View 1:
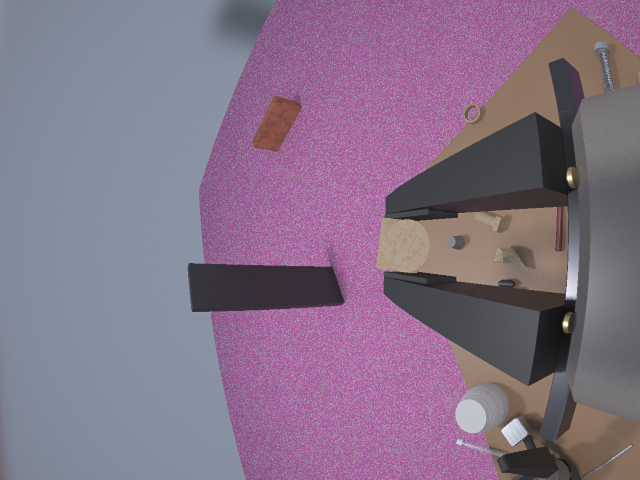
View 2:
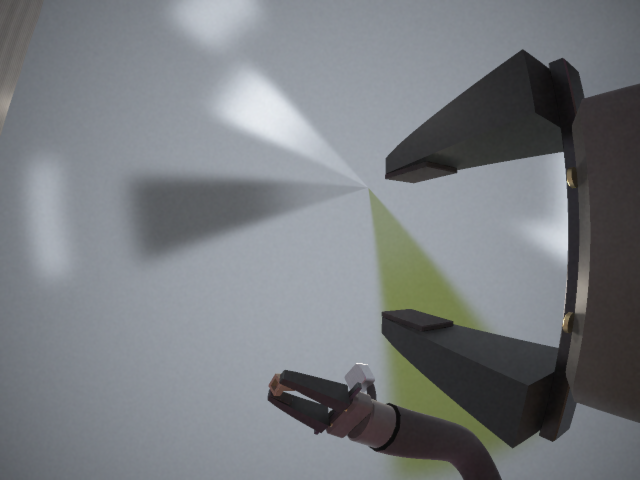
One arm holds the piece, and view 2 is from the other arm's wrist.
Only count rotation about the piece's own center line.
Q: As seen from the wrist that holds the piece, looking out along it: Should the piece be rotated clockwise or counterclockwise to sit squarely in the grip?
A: Counterclockwise
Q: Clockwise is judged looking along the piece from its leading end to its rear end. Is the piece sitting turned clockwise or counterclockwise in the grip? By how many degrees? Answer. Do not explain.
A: 5.7° counterclockwise
